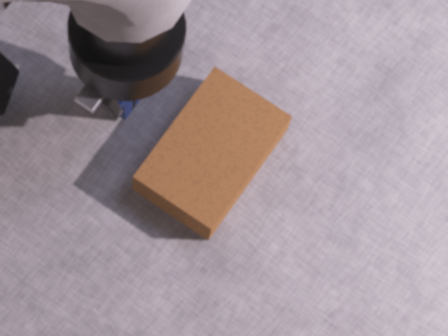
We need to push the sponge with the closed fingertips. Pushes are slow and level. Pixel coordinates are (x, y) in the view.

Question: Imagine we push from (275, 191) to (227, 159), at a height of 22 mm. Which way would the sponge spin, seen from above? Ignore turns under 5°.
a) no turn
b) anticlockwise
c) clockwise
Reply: a
